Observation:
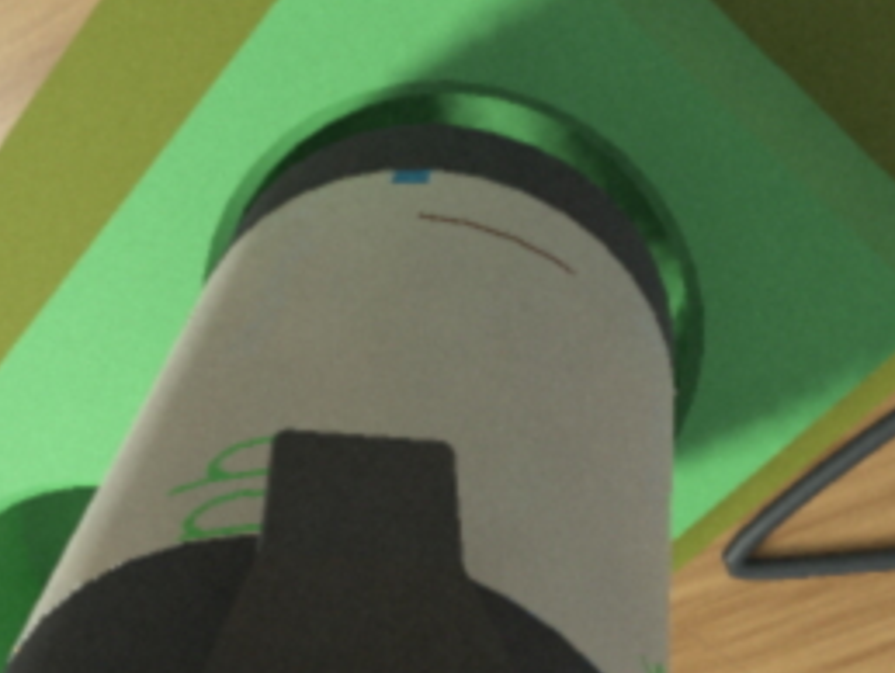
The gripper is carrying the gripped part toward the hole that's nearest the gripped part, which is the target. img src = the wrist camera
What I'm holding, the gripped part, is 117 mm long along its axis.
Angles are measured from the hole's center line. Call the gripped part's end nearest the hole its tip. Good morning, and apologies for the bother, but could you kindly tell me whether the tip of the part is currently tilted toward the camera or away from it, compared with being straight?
Toward

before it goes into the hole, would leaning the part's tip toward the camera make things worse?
yes

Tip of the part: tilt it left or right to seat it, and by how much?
Right by 3°
